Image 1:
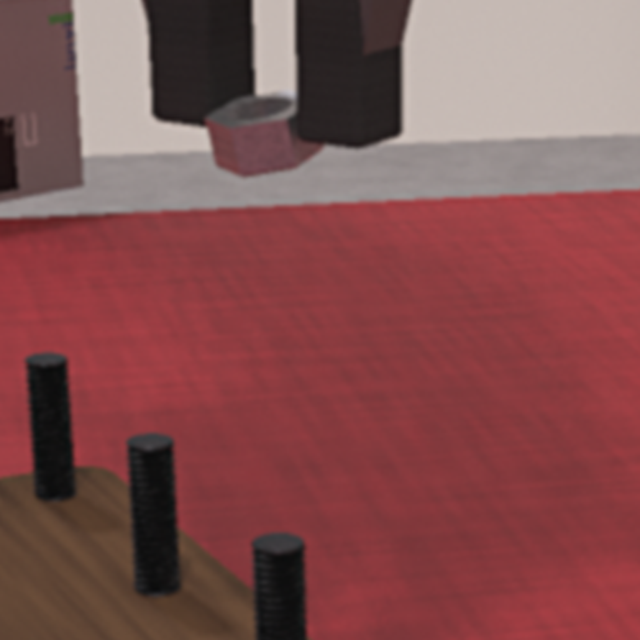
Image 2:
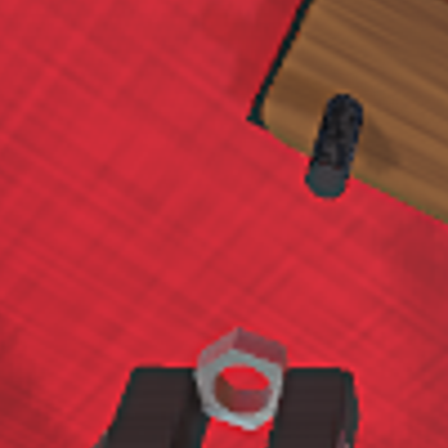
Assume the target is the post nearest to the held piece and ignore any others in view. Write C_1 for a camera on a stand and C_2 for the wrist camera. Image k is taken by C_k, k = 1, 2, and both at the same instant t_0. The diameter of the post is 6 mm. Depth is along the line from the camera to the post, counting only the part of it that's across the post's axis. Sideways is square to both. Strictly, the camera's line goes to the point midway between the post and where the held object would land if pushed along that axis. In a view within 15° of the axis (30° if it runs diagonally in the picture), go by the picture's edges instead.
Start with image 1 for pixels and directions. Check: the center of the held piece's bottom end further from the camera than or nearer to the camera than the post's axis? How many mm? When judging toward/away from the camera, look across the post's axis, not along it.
nearer, 3 mm
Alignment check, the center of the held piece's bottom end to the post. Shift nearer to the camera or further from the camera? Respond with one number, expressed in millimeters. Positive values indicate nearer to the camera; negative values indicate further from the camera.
-3
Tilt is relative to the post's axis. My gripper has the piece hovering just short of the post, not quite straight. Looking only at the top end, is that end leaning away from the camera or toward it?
Toward the camera.
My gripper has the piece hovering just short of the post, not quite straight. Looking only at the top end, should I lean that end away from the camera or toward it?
Away from the camera.
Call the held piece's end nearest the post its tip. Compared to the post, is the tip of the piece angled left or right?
Right.
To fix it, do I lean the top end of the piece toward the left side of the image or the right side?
Right side
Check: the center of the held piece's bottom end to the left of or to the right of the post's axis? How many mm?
0 mm
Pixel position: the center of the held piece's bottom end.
(270,158)
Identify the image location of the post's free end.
(278,541)
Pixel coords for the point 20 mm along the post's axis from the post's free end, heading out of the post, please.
(273,361)
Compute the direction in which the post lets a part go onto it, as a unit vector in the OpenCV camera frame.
[-0.02, 0.90, 0.43]
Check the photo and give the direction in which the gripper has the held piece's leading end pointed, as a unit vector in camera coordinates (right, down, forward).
[0.16, 0.84, 0.53]
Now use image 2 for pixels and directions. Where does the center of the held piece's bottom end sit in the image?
(248,366)
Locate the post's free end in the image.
(325,182)
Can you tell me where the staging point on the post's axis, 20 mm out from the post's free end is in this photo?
(301,270)
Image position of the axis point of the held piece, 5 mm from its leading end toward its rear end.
(242,389)
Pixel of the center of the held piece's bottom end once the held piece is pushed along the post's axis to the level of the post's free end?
(307,166)
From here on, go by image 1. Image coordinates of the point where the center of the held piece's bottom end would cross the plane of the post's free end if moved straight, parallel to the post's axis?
(281,552)
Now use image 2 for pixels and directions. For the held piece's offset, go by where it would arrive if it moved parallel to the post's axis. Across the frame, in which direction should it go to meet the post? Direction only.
right
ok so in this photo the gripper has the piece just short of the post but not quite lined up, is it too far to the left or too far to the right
too far to the left
